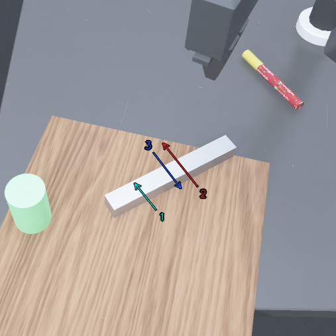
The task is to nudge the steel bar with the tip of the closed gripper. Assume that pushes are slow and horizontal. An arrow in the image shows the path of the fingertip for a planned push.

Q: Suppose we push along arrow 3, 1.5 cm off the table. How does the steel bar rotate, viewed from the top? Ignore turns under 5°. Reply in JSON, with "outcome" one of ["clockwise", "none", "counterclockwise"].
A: {"outcome": "counterclockwise"}
